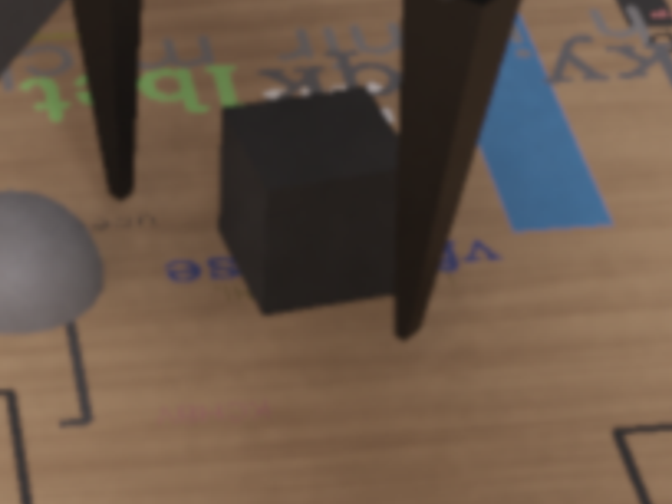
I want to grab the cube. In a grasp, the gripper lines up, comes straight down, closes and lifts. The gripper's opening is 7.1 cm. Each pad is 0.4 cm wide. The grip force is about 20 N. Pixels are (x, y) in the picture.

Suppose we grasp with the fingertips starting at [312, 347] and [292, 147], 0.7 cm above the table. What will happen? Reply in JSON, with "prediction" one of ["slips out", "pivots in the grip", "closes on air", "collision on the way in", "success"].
{"prediction": "success"}
